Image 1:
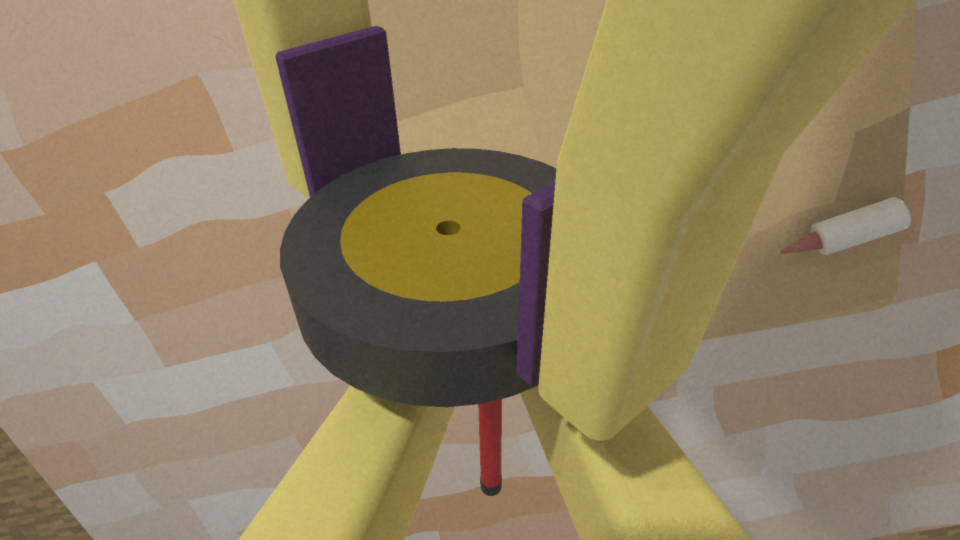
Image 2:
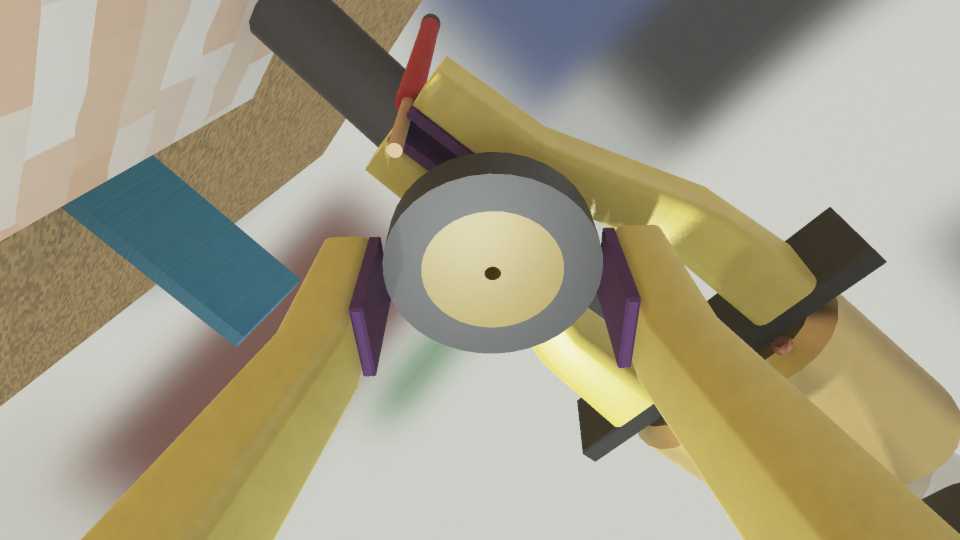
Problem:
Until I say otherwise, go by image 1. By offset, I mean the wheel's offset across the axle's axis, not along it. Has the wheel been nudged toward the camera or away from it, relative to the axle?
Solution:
Toward it
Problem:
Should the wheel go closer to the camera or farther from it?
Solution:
Farther
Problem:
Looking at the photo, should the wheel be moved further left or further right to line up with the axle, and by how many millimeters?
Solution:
Further right, 6 mm
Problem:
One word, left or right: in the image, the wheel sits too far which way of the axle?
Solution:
left
